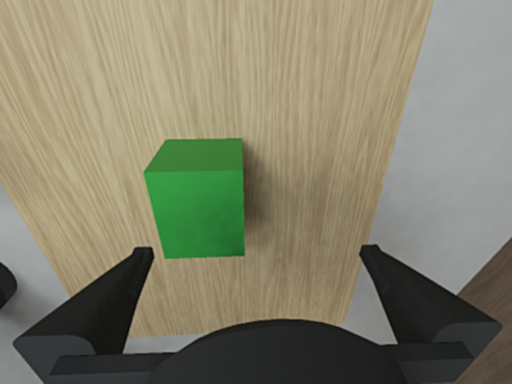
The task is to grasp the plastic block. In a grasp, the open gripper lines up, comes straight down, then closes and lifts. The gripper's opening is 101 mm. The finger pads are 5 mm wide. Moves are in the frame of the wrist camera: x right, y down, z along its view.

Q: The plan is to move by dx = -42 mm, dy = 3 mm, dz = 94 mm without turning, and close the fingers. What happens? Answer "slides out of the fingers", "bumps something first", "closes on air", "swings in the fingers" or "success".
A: success
